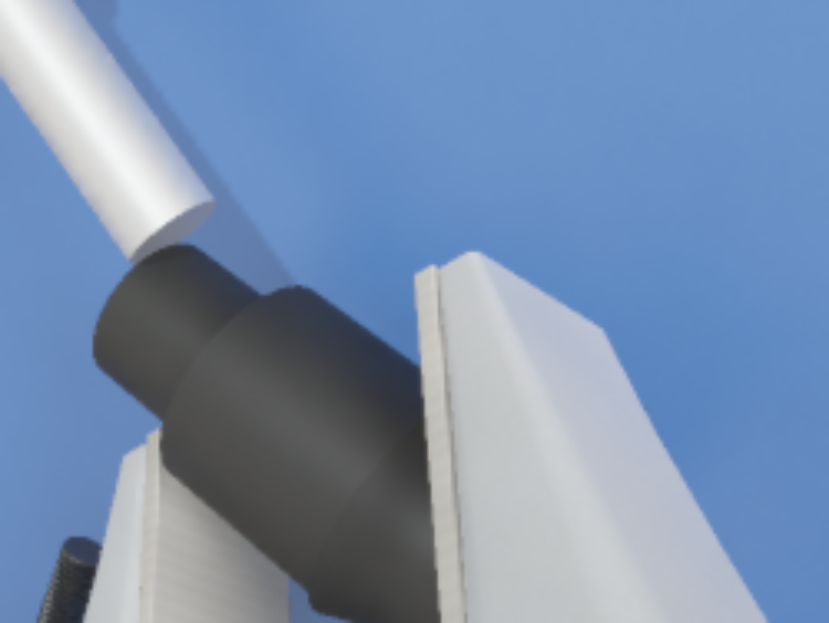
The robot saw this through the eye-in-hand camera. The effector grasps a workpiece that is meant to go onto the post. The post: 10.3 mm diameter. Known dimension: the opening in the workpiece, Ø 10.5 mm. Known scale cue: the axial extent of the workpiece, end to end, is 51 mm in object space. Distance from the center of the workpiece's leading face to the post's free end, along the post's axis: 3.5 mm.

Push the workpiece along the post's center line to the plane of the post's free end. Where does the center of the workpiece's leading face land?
(130,282)

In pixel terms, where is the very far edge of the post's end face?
(178,242)

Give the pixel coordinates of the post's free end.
(173,232)

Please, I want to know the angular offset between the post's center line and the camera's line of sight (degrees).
77.2

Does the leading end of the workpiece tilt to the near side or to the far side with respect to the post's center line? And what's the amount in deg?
21.1 degrees to the far side

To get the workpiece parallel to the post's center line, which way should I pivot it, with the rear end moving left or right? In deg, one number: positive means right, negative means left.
-15.0

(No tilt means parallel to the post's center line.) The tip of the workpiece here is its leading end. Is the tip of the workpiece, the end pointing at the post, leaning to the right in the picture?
No

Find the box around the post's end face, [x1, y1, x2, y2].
[129, 200, 216, 264]

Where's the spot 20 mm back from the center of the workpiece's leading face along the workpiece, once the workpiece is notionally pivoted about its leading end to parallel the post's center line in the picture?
(260,468)

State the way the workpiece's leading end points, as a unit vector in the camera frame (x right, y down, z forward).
[-0.68, -0.55, 0.48]

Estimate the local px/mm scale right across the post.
10.2

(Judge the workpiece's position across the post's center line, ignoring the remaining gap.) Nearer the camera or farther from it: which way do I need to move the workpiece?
Nearer the camera.

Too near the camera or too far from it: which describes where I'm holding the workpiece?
Too far from it.

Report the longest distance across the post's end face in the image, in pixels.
105

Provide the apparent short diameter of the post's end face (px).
23

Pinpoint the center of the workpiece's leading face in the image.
(149,309)
